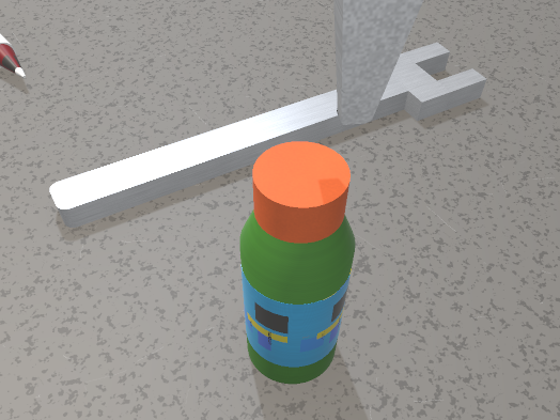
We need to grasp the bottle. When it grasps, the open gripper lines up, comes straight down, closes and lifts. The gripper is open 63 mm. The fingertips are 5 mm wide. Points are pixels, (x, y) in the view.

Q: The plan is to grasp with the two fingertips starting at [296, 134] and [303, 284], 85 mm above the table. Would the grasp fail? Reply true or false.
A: false
